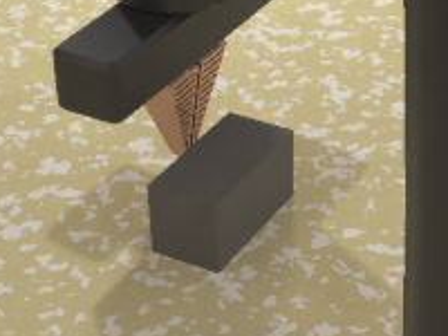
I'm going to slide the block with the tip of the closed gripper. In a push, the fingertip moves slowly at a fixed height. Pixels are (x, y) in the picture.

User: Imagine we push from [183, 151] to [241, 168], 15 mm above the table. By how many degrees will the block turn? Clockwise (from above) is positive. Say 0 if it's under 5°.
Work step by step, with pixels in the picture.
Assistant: In the picture, it goes mostly right.
The center of mass is at [223, 190]. Projected to the push's height, it's at [224, 197].
The push's line passes above the center of mass.
Pushing right, above the center of mass, turns it clockwise.
Answer: 23
